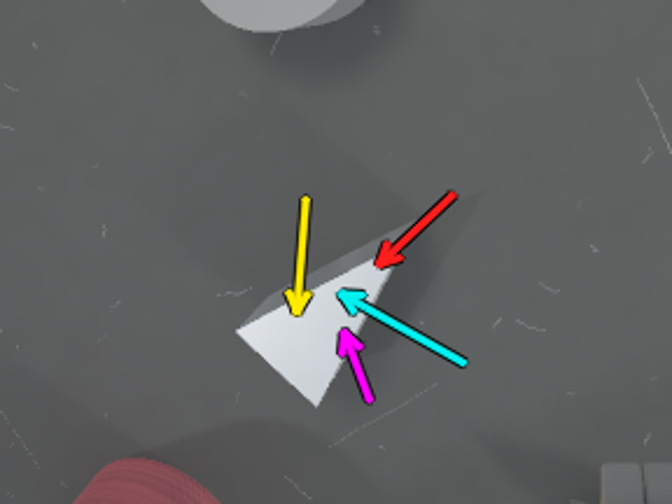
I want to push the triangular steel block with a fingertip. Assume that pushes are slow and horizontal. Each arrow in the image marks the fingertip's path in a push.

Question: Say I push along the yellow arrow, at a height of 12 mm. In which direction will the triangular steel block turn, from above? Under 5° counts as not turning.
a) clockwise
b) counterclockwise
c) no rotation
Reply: b

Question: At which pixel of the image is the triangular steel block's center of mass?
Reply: [328, 311]

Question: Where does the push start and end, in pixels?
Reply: From [305, 199] to [296, 311]
